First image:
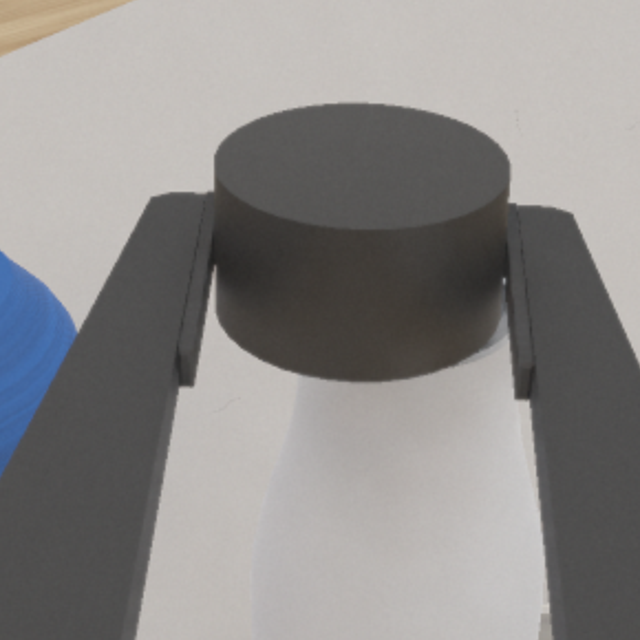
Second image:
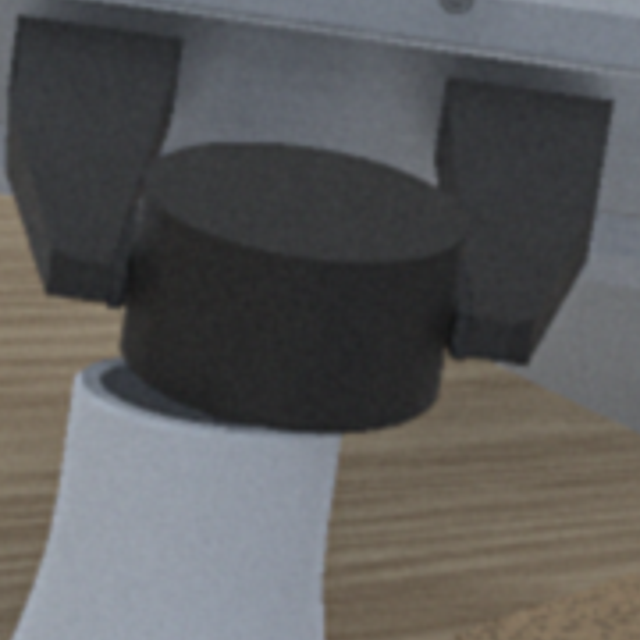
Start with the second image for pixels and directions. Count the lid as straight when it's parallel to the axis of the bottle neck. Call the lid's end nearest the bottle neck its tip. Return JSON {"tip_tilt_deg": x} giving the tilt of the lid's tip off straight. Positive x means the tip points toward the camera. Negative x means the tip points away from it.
{"tip_tilt_deg": -7}
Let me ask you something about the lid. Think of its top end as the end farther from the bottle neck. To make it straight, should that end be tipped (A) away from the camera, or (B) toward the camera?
A
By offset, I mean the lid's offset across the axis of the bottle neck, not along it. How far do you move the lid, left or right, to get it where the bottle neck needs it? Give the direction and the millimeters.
6 mm left
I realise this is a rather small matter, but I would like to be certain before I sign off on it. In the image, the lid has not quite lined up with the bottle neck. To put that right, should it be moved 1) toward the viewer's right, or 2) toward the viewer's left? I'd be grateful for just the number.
2
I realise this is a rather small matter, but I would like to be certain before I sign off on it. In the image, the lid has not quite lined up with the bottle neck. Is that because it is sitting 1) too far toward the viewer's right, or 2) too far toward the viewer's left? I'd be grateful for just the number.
1
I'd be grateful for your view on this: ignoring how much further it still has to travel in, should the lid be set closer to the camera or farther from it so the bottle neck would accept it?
closer
